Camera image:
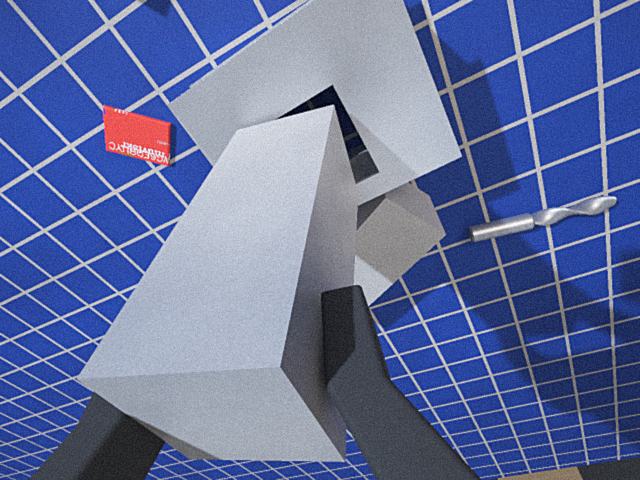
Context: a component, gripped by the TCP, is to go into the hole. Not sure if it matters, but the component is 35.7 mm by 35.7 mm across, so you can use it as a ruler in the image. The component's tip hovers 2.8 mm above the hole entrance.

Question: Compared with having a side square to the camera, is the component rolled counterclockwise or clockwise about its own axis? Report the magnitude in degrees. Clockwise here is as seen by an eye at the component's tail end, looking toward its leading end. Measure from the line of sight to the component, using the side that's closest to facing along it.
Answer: Counterclockwise, 33°
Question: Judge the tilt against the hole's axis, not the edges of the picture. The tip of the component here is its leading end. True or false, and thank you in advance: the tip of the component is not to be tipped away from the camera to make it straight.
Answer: False
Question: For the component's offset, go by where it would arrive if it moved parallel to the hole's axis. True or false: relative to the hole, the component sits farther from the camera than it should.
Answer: True
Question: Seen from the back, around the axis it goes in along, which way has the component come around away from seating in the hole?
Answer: Clockwise
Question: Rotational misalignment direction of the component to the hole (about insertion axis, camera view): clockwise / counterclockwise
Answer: clockwise
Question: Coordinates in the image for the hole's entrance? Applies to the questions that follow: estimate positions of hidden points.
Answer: (313, 155)
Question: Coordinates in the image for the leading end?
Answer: (300, 163)
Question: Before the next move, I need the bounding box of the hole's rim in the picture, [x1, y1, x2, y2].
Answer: [244, 84, 379, 212]
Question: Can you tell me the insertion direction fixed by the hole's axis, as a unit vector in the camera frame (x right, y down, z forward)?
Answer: [0.03, -0.61, 0.80]
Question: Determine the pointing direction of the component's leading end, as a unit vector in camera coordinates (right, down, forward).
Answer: [0.11, -0.66, 0.74]
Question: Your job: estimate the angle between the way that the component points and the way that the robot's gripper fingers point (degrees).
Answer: 9°
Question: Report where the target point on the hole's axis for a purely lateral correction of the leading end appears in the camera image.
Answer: (313, 159)
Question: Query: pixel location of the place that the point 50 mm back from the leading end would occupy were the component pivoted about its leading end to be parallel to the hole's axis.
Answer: (287, 245)
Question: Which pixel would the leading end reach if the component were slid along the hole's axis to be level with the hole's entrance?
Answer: (301, 159)
